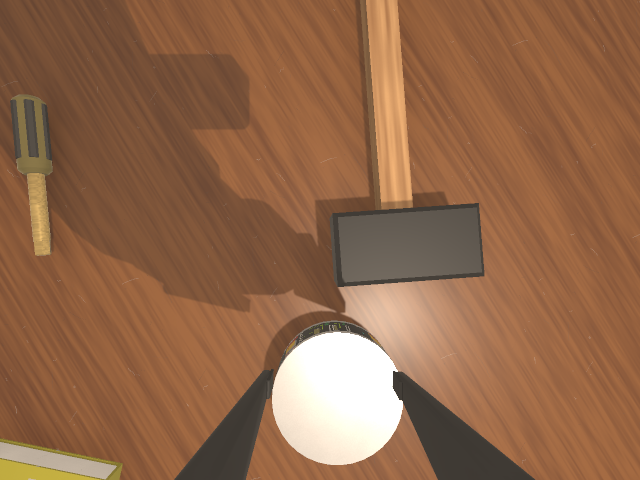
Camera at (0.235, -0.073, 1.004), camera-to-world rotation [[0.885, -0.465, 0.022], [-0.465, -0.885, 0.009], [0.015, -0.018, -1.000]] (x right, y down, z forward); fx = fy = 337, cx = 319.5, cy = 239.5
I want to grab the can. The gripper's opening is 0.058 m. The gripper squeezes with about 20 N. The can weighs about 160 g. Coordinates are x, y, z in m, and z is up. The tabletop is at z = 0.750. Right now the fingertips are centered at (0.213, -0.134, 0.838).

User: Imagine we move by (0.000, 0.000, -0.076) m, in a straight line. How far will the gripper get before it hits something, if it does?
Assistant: About 0.053 m
